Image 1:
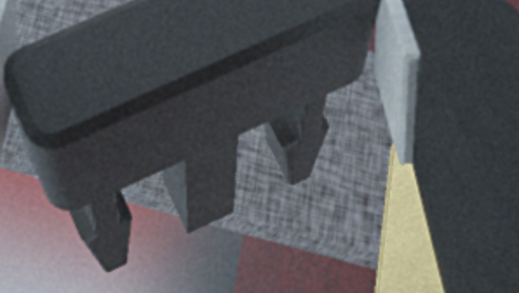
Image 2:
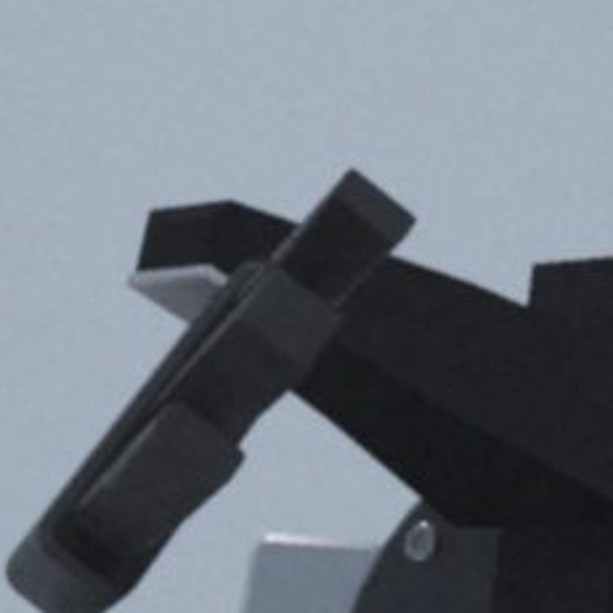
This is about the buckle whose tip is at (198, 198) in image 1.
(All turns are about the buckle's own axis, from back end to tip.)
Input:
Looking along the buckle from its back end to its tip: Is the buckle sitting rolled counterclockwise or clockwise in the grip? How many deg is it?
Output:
24° counterclockwise
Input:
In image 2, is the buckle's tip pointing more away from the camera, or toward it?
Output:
toward
